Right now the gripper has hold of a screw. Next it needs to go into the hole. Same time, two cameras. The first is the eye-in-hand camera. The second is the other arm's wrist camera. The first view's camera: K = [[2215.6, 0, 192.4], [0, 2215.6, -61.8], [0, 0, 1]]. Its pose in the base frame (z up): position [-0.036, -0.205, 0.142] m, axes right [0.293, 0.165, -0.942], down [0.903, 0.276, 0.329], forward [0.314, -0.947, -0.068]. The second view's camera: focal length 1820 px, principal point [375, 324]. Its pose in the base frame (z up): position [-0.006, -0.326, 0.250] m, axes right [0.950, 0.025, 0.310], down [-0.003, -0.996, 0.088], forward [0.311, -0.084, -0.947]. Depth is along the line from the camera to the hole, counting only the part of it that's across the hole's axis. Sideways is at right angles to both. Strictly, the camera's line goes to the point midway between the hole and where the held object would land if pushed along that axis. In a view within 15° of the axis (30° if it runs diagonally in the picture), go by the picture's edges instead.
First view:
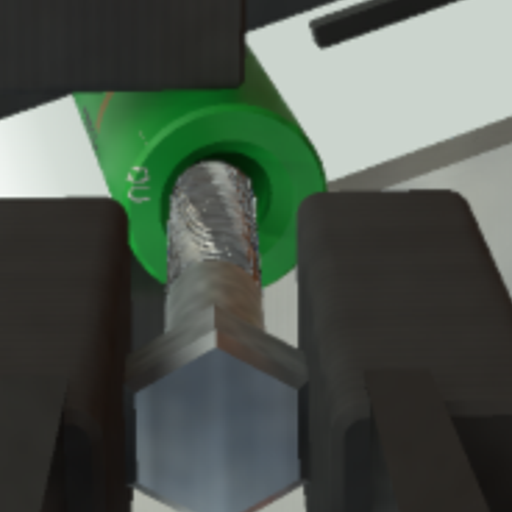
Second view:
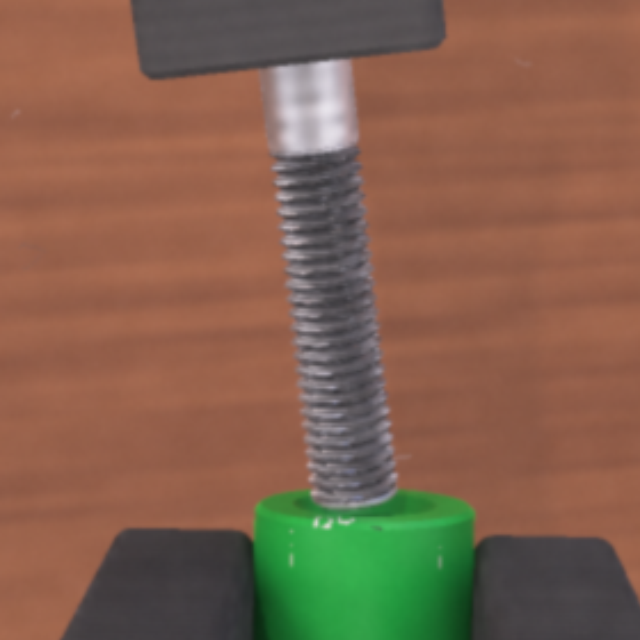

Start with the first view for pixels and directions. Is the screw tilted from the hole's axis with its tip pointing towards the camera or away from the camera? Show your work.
Tip at [212, 201]
30 mm back along its center line: [215, 341]
If it were straight, that would be at [311, 400]
The difference has a component of 89.9 px towards the camera
At about 15.46 px/mm, that's 89.9 / 15.46 = 5.8 mm
Its tail end leans asin(5.8 / 30) = 11° that way, so its tip points away from the camera
Final answer: away

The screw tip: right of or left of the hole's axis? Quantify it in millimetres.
0.8 mm left

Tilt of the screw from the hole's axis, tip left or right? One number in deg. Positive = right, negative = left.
+6

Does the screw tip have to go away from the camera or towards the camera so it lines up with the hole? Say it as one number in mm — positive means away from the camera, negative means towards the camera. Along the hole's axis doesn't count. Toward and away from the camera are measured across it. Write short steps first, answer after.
The first view: tip at [212, 201], hole at [227, 204]
The second view: tip at [355, 495], hole at [365, 504]
Let g be the gap along the axis, d the offset away from the first view's camera, and s the offset to the right in the first view
s ≈ -0.8 mm
In the first view it looks -0.7 mm out along the axis: 0.43 g + 0.9 d + 0.01 s = -0.7
In the second view it looks 0.5 mm out along the axis: 0.99 g + 0.07 d + 0.15 s = 0.5
Solving: g = 0.7 mm, d = -1.1 mm
Final answer: +1.1
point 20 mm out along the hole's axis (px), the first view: [290, 327]
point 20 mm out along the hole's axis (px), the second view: [370, 206]
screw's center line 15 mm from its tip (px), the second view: [329, 278]
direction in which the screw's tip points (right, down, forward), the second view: [0.11, 0.96, 0.25]
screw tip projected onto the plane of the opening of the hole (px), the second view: [354, 506]
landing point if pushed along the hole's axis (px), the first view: [210, 196]

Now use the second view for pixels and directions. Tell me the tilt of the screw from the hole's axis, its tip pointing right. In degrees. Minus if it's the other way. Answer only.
+7

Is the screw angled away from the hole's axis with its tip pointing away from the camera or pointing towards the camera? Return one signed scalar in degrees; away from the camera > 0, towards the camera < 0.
+11

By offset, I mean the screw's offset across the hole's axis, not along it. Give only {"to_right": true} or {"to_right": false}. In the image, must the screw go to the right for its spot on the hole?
{"to_right": true}
